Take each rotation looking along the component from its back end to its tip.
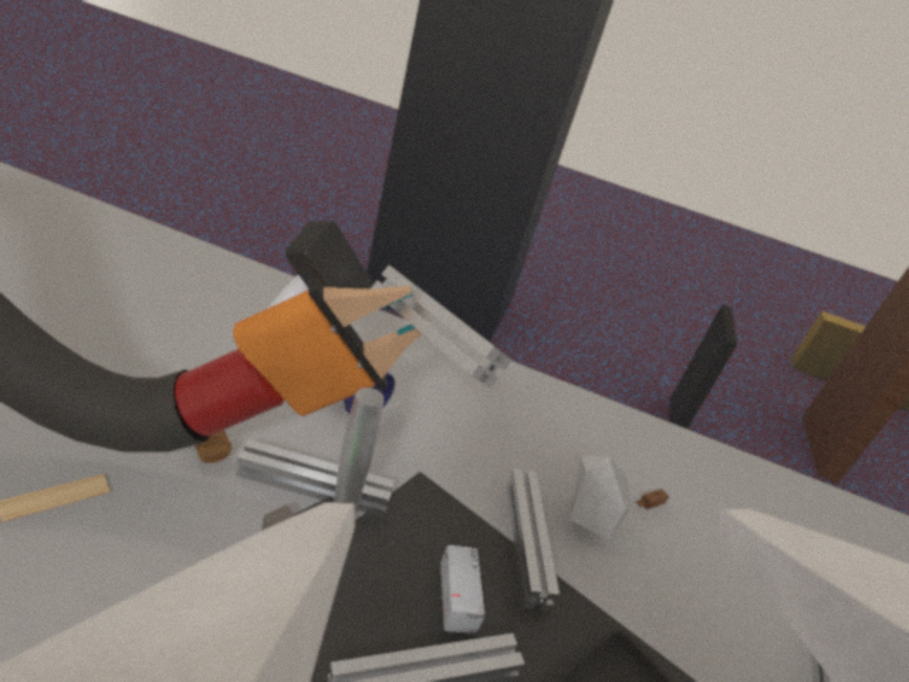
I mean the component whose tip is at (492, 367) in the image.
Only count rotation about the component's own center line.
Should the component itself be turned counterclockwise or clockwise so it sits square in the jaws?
Counterclockwise

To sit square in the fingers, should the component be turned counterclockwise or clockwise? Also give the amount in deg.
Counterclockwise, 18°
